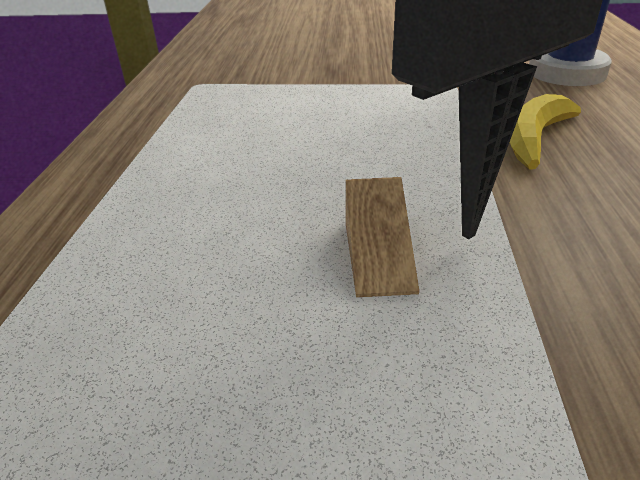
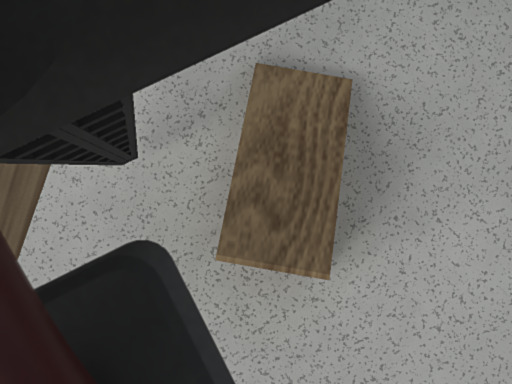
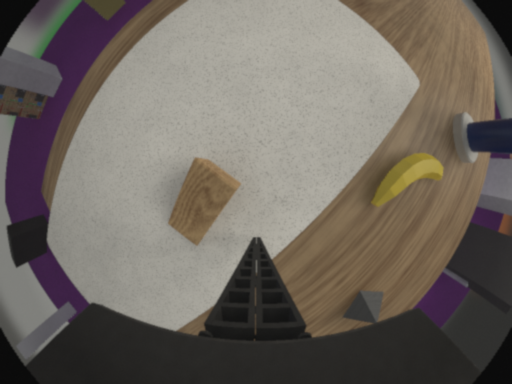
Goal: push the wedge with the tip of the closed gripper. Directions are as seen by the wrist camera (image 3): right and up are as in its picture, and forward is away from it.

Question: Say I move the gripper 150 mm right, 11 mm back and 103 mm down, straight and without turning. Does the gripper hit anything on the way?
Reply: No.
